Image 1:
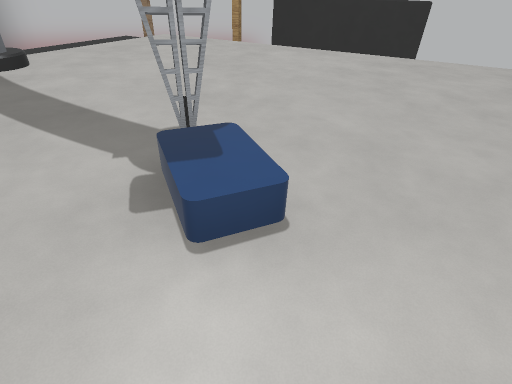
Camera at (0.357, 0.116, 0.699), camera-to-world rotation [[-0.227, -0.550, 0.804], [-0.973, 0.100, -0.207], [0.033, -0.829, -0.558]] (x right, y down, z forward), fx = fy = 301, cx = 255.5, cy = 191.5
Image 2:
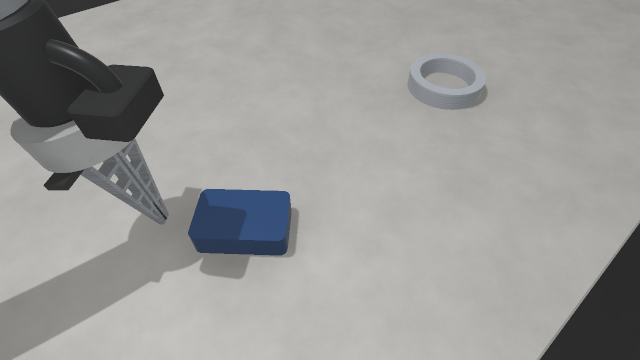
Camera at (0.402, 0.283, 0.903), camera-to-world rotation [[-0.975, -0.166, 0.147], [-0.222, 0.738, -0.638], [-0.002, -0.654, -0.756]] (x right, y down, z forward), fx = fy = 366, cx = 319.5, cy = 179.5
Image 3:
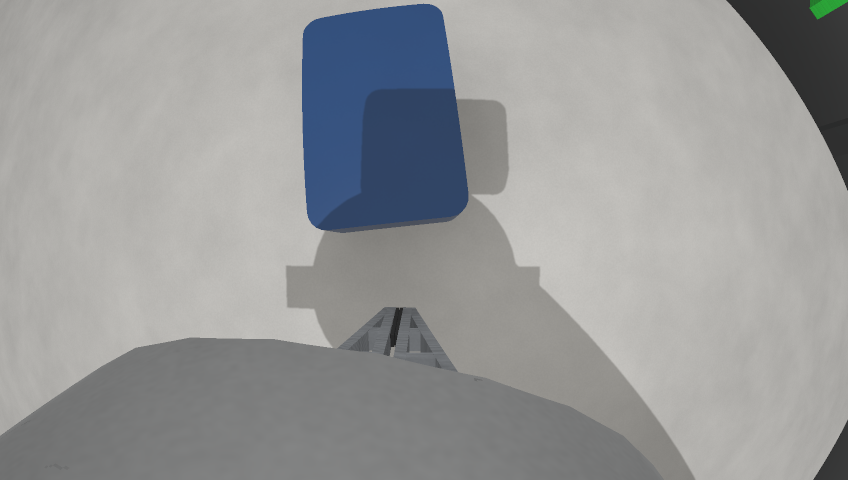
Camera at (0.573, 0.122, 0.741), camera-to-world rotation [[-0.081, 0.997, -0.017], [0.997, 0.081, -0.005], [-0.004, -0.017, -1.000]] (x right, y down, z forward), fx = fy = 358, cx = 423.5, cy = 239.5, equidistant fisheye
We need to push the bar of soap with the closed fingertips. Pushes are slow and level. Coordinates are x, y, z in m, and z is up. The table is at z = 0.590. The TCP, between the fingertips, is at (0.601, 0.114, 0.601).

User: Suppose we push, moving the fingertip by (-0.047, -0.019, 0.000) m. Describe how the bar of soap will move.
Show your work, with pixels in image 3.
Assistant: The push goes from (399, 312) to (362, 189).
In image 3, it goes mostly up.
The center of mass is at (381, 115).
The push's line passes left of the center of mass.
Pushing up, left of the center of mass, turns it clockwise.
Answer: It slides, and turns clockwise by about 10° (seen from above).

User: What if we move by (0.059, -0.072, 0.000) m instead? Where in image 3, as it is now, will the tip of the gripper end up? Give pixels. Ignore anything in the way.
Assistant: (240, 414)
